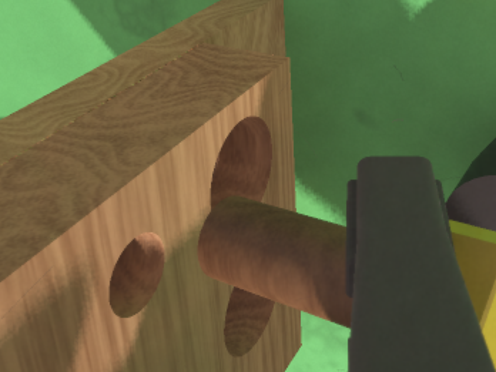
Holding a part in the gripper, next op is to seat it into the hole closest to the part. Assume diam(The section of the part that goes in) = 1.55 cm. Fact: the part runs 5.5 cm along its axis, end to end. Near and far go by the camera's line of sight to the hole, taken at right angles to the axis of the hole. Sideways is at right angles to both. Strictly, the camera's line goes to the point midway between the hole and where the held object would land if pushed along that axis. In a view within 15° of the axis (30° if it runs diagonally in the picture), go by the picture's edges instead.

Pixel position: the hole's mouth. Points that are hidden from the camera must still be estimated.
(138, 274)
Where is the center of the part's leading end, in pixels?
(227, 236)
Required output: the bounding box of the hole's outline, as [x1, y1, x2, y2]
[108, 232, 164, 317]
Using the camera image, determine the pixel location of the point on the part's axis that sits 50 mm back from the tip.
(479, 318)
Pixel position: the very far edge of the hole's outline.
(160, 279)
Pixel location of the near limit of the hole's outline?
(113, 269)
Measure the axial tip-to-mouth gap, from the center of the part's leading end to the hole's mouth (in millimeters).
15.2 mm
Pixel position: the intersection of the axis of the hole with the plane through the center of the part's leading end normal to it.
(206, 296)
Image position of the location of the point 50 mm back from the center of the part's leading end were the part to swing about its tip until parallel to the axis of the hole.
(493, 311)
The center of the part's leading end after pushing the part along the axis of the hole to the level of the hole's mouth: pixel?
(159, 218)
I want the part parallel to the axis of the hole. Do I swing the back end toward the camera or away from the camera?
away
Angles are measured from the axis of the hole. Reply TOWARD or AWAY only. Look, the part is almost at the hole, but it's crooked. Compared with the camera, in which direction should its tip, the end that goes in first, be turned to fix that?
TOWARD
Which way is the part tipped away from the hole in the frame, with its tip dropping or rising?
rising
